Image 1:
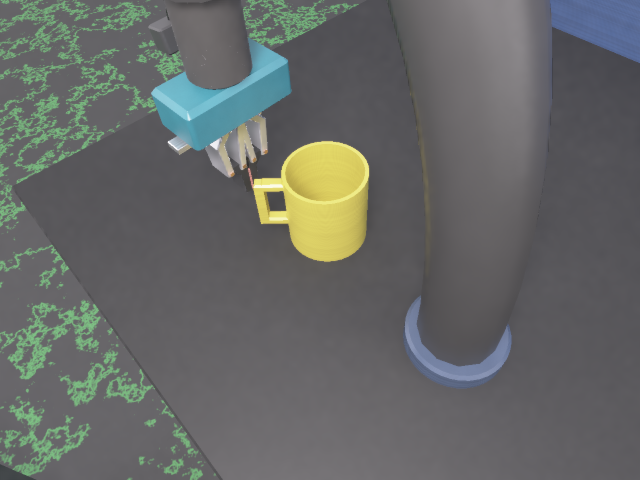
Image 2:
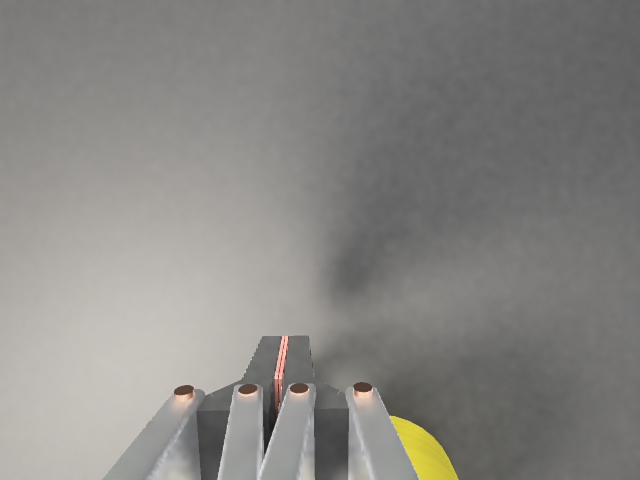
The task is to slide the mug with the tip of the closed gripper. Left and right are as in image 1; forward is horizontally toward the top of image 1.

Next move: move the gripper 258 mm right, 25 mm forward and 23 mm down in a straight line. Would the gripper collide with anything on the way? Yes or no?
Yes
